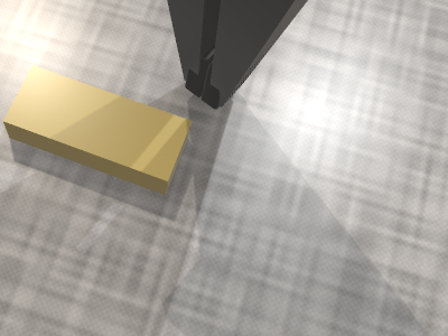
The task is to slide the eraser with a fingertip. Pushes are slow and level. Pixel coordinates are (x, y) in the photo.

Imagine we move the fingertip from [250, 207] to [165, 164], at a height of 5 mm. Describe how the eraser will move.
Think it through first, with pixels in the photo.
In the photo, it goes mostly left.
The center of mass is at [98, 129].
The push's line passes through the center of mass.
Pushing left, through the center of mass, slides it with almost no turn.
Answer: It slides along with almost no turn.
